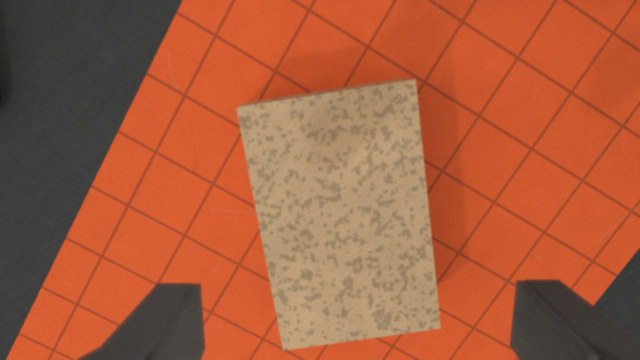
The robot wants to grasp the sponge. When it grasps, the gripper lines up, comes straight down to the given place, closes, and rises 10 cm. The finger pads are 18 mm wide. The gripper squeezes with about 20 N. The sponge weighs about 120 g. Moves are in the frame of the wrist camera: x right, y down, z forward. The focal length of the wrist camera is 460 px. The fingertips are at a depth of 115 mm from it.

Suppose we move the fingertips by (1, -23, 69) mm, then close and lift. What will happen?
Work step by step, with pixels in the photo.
Open fingertips: (249, 206) and (441, 205)
Their height above the table: 8 mm
Way in: clear.
The fingers overlap it by 18 mm from their tips.
Width at the pads: 64 mm
Once gripped, the pads press on it about 10° from head-on.
Weight: about 120 g
Center of mass: (342, 213), 2 mm horizontally from the middle of where it's gripped
The pads can hold that.
Answer: It's held firmly, and lifts cleanly.
